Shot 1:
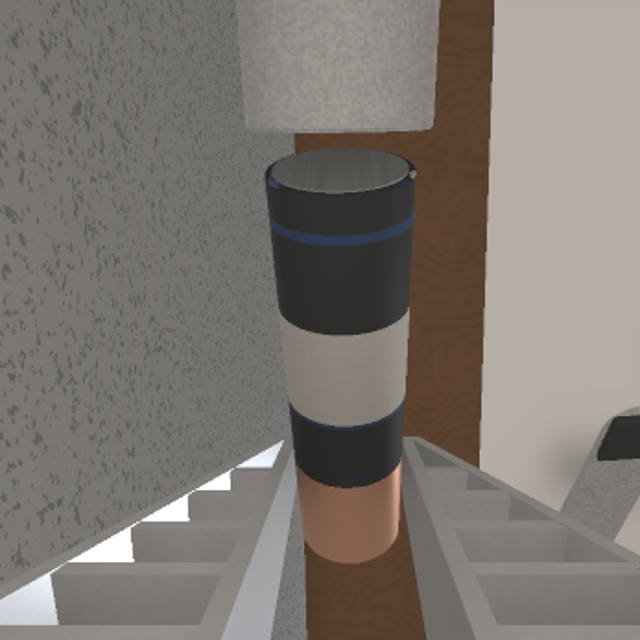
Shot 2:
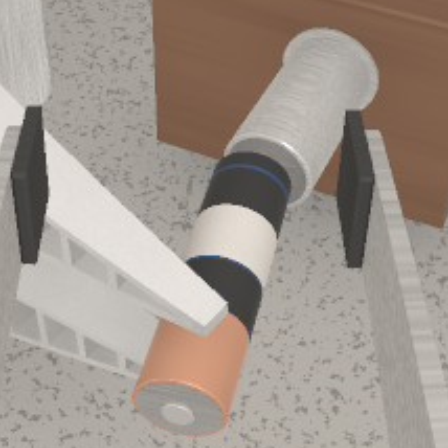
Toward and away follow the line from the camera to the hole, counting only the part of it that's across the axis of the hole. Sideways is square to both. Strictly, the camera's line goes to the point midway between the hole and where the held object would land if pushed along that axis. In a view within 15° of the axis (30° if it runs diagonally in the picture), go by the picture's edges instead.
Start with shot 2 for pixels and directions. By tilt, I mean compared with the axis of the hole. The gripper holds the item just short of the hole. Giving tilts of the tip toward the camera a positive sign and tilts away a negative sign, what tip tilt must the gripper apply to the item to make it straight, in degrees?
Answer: +5°
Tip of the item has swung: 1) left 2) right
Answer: 1
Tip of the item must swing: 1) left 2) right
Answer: 2
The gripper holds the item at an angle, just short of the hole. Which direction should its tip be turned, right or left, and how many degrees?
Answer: Right, 11 degrees
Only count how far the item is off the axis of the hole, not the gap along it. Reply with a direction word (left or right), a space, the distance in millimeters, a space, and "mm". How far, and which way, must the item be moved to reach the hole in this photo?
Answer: right 1.7 mm
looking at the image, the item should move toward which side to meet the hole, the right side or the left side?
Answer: the right side
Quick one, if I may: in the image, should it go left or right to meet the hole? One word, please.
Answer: right
